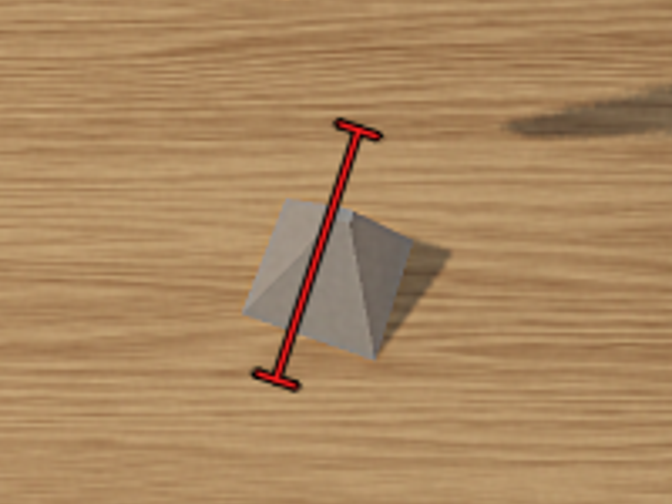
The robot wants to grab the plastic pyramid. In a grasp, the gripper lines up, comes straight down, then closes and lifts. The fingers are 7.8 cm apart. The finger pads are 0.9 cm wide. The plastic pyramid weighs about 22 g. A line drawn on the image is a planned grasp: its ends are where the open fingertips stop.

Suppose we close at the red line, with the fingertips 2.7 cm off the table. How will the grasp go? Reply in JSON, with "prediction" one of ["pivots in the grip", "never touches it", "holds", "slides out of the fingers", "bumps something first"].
{"prediction": "holds"}
